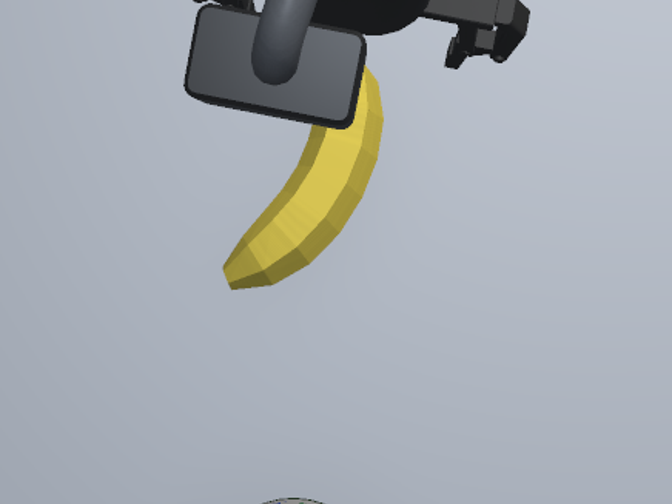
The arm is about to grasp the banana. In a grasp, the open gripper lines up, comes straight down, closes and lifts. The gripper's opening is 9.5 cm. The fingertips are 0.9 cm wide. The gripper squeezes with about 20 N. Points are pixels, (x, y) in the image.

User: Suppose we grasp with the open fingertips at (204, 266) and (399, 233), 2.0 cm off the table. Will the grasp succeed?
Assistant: No
